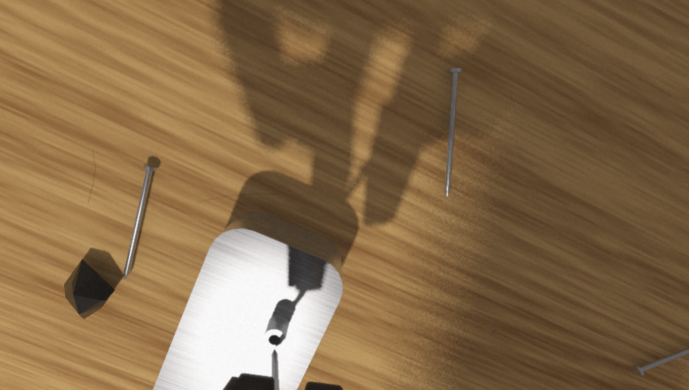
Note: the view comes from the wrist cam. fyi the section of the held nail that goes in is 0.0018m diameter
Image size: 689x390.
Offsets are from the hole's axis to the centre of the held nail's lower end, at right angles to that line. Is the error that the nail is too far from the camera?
Yes
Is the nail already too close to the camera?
No
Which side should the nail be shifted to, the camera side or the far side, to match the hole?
The camera side, 2 mm.
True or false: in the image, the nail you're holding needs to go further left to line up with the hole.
True
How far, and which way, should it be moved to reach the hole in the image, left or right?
1 mm left
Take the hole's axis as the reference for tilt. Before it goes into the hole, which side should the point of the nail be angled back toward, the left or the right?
It should be angled back toward the right.
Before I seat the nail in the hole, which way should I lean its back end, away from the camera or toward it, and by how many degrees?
Away from the camera, by 3 degrees.
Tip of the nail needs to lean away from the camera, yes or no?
No
